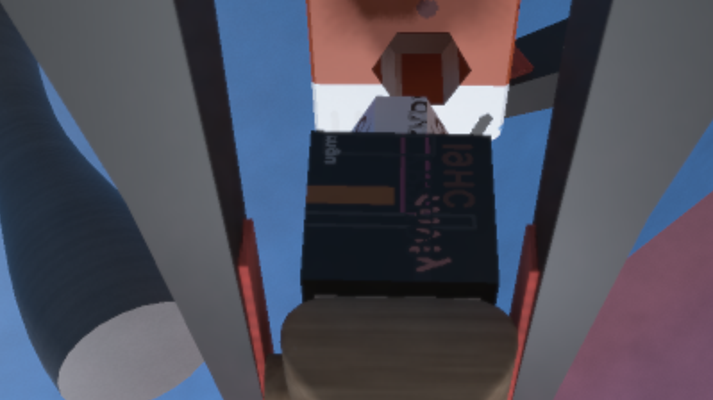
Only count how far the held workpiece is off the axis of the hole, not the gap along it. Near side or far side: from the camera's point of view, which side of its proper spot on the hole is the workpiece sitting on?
Far side

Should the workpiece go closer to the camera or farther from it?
Closer

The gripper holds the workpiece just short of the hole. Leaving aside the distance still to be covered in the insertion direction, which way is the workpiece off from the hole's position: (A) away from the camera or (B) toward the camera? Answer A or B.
A

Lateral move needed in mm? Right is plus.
3.9 mm
